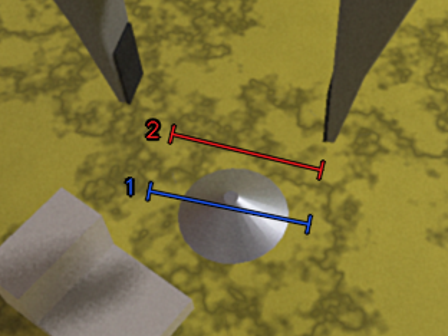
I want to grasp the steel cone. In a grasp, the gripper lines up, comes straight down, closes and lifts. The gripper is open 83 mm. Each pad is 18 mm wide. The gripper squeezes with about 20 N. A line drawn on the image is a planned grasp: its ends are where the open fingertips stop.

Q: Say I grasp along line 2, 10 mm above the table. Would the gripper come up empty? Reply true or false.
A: true
